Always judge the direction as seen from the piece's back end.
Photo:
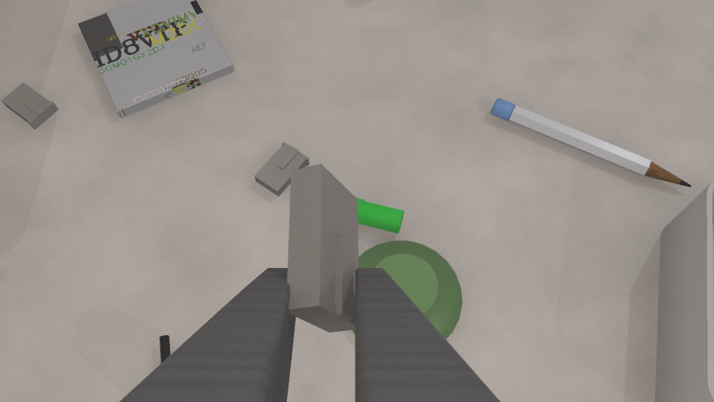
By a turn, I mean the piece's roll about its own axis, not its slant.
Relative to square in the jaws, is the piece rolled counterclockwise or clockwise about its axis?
counterclockwise
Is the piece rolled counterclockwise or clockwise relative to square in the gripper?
counterclockwise
